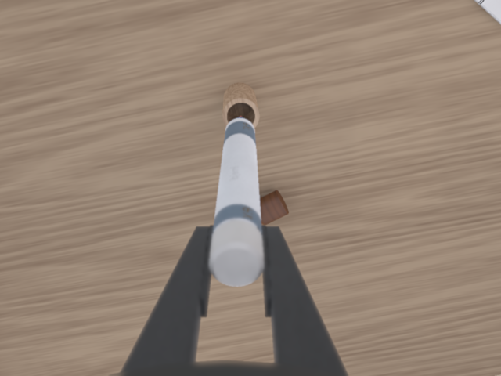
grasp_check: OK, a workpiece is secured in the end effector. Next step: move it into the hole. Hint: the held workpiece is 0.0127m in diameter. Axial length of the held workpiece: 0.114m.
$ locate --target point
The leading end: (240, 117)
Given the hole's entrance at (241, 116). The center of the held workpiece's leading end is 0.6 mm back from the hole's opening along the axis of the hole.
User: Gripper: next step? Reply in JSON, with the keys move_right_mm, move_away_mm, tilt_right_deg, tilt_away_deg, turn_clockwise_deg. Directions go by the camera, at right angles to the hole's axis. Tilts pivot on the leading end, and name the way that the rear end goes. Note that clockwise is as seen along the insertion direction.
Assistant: {"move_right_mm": 0.2, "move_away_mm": -0.1, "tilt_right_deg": 2, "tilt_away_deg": 0, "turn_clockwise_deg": 0}
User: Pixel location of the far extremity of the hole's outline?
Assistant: (242, 130)
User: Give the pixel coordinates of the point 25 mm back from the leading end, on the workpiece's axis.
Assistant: (240, 135)
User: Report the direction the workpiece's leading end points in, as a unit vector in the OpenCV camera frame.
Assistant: [0.00, -0.45, 0.89]
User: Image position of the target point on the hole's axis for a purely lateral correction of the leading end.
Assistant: (241, 116)
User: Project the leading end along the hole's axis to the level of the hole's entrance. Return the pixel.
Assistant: (240, 116)
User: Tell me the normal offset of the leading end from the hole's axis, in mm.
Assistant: 0.3
